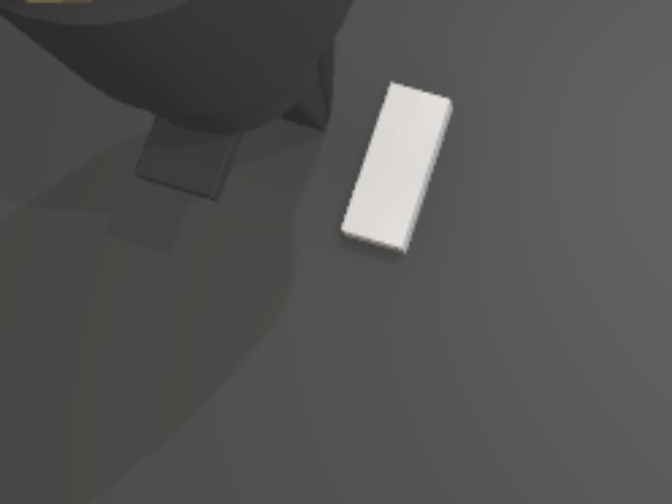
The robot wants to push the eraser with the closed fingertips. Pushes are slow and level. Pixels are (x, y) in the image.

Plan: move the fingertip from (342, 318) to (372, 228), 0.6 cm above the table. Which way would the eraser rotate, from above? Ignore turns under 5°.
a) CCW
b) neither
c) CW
b
